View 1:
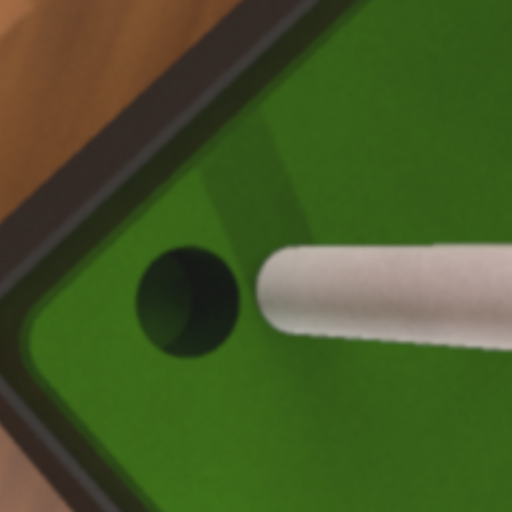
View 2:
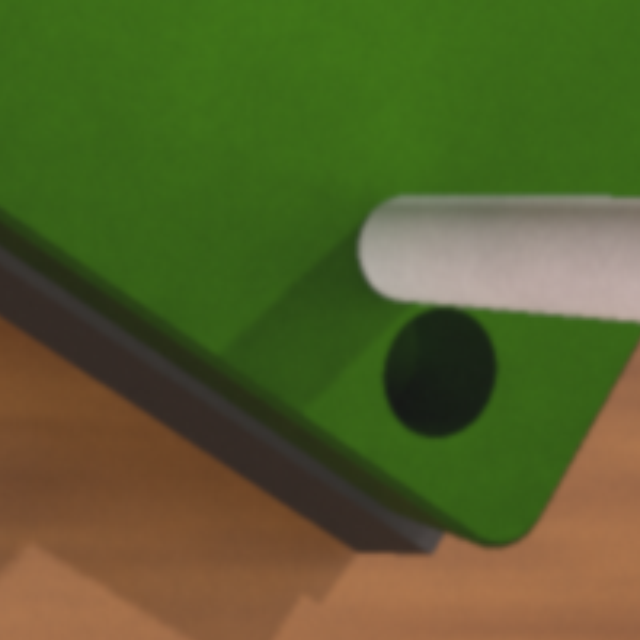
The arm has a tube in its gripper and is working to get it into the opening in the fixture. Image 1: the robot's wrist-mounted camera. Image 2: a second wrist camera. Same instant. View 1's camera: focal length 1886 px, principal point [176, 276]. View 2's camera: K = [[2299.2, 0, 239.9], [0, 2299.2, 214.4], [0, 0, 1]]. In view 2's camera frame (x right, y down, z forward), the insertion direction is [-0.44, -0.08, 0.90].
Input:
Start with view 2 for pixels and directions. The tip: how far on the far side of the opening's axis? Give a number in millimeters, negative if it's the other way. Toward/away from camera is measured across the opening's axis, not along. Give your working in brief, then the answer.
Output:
View 2: tip at [405, 248], opening at [440, 372]
View 1: tip at [295, 290], opening at [188, 302]
Let g be the gap along the axis, d the offset away from view 2's camera, and s the offset downward in view 2
s ≈ -10.2 mm
In view 2 it looks -5.8 mm out along the axis: 0.53 g + 0.85 d + 0.04 s = -5.8
In view 1 it looks 11.4 mm out along the axis: 0.36 g - 0.37 d - 0.86 s = 11.4
Solving: g = 0.5 mm, d = -6.6 mm
So: -6.6

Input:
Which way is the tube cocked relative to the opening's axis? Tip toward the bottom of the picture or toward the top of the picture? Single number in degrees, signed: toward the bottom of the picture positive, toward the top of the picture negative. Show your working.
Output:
Tip at [405, 248]
30 mm back along its center line: [594, 257]
If it were straight, that would be at [601, 283]
The difference has a component of 23.7 px toward the top of the picture
At about 12.97 px/mm, that's 23.7 / 12.97 = 1.8 mm
Its back end leans asin(1.8 / 30) = 3° that way, so its tip points toward the bottom of the picture
So: 3

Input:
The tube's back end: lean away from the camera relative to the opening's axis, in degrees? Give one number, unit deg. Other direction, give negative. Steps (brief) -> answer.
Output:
If it were straight, the tube would be seen about 31° from end-on
It's seen about 29° from end-on
Its back end leans 31 - 29 = 2° nearer to the camera, so its tip points further from the camera
So: -2

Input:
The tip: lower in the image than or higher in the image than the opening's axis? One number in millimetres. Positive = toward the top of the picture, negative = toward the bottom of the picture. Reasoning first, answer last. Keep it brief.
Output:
Tip at [405, 248], opening at [440, 372]
Gap along the axis ≈ 0.5 mm
Pushed straight in, it lands at [402, 248]
Its miss has a component of 113.7 px toward the top of the picture
Scale that way ≈ 11.16 px/mm
Offset = 113.7 / 11.16 = 10.2 mm
So: 10.2
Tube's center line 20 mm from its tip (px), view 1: [392, 293]
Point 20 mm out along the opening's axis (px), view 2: [566, 406]
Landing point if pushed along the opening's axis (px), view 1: [293, 290]

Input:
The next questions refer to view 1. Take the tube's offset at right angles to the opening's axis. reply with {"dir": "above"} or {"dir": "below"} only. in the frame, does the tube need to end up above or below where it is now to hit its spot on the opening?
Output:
{"dir": "below"}

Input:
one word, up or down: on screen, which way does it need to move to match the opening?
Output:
down
